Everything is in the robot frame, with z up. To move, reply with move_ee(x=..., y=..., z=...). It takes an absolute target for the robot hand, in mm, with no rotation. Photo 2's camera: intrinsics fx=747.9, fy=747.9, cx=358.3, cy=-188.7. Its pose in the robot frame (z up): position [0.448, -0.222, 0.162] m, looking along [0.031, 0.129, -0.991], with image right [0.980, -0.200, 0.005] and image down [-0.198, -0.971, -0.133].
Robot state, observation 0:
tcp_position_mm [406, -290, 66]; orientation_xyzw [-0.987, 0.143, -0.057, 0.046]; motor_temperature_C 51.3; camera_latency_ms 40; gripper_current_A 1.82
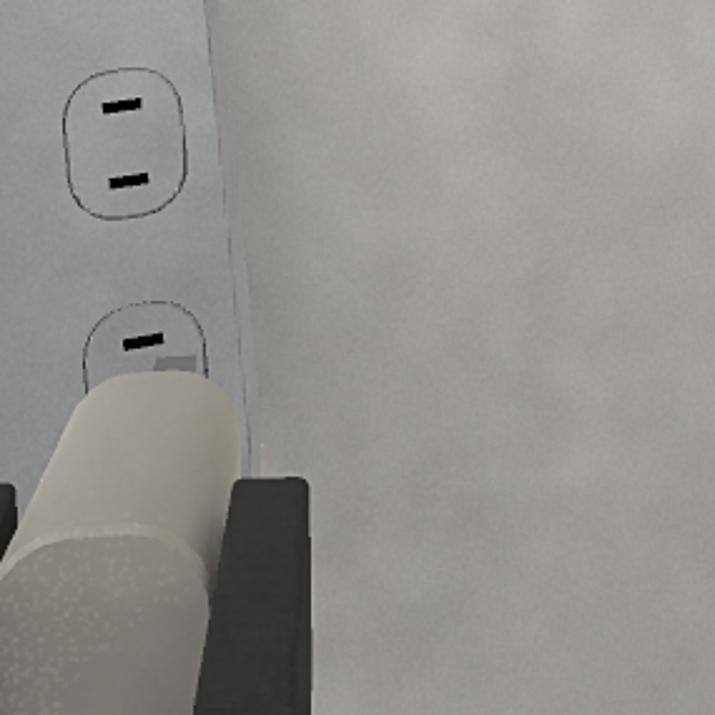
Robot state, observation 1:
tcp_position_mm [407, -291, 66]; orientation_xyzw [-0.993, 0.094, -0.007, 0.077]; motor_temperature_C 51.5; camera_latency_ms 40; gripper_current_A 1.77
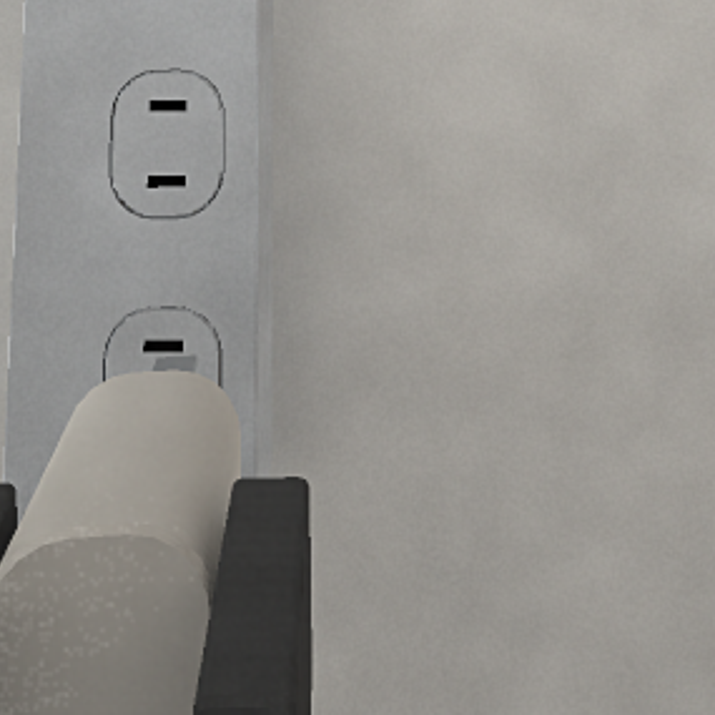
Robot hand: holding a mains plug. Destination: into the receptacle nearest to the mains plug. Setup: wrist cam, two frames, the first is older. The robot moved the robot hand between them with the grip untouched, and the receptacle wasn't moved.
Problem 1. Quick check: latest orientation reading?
[-0.993, 0.094, -0.007, 0.077]
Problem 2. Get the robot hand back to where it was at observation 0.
move_ee(x=406, y=-290, z=66)
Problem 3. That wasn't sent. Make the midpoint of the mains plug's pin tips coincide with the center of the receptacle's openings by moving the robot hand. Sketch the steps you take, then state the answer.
Now at [407, -291, 66]
Move by [-5, -1, -9]
x: 407 - 5 = 402
y: -291 - 1 = -292
z: 66 - 9 = 57
Final answer: move_ee(x=402, y=-292, z=57)
